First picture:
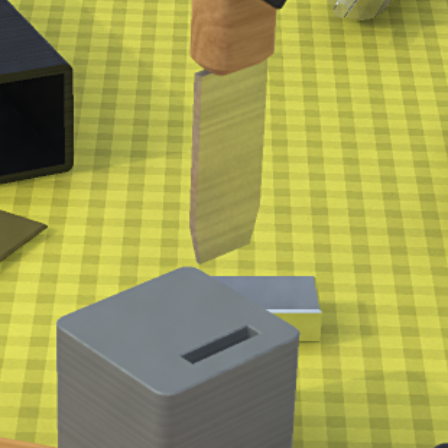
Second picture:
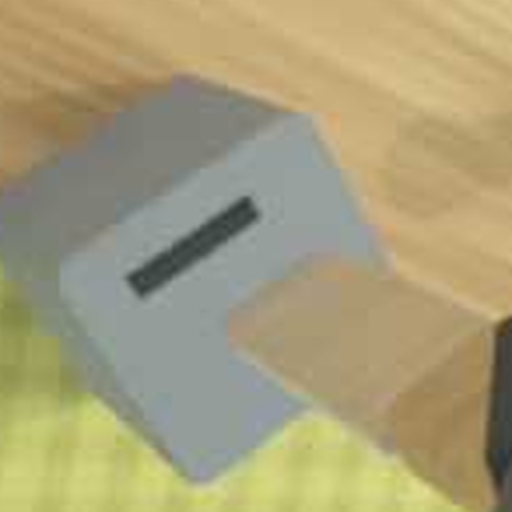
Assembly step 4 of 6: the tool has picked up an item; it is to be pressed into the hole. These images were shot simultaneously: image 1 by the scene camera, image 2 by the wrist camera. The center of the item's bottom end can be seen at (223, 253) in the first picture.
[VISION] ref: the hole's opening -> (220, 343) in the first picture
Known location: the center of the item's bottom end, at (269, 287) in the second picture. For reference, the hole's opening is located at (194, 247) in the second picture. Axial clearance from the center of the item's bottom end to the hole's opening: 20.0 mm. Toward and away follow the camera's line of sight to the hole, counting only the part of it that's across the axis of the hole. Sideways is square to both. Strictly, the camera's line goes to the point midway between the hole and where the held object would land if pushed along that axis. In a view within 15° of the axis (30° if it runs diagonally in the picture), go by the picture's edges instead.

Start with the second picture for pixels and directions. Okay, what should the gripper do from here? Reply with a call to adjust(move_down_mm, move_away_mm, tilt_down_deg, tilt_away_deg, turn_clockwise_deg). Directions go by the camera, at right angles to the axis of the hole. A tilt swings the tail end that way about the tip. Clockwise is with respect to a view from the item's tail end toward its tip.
adjust(0.3, -0.1, 0, 0, 0)
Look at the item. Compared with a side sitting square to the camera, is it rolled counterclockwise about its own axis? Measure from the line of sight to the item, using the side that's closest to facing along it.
no
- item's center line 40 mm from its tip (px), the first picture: (232, 53)
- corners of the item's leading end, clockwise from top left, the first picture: (196, 262), (246, 241), (249, 243), (200, 264)
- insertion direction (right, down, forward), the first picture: [-0.05, 0.83, 0.55]
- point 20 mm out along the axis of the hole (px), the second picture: (266, 289)
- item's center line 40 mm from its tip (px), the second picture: (466, 400)
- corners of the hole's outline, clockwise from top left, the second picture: (124, 277), (247, 194), (261, 218), (140, 302)
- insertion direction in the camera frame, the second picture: [-0.57, -0.24, 0.78]
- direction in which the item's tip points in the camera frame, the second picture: [-0.57, -0.24, 0.79]
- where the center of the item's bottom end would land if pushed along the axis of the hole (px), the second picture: (196, 245)
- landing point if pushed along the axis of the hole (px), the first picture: (219, 344)
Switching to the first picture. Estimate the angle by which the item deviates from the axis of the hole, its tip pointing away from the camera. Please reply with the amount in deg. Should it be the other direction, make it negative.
0
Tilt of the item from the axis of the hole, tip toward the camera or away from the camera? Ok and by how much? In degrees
0°
